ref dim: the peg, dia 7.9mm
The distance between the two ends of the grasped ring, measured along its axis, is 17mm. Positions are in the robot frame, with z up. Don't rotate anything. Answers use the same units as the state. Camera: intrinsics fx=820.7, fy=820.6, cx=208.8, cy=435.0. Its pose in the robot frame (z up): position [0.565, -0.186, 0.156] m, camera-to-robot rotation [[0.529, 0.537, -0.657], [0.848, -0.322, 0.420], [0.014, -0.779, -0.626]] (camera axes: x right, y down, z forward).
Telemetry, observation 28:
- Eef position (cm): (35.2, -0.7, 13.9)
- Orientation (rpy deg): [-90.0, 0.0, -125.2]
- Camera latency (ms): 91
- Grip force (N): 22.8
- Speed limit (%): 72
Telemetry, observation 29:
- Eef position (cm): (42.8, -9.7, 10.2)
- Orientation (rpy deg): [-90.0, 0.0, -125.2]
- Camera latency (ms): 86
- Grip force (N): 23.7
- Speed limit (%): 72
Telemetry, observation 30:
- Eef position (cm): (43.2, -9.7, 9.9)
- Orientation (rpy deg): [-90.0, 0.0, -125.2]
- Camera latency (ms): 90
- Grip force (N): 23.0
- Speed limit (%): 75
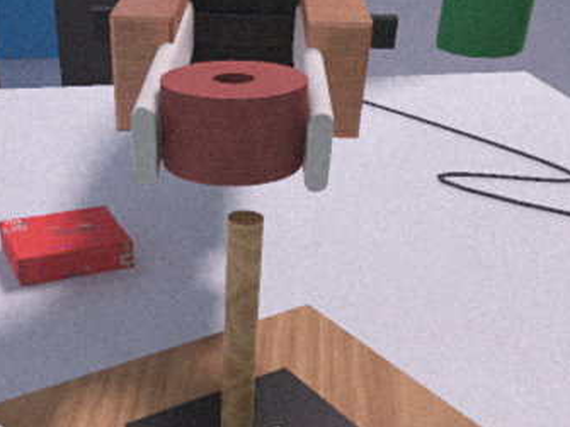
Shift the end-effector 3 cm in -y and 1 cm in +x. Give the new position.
(44.2, -12.7, 9.9)
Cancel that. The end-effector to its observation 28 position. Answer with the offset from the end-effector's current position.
(-8.0, 9.0, 4.0)
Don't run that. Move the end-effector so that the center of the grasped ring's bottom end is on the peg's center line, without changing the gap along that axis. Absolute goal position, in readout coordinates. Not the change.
(43.7, -9.7, 9.9)
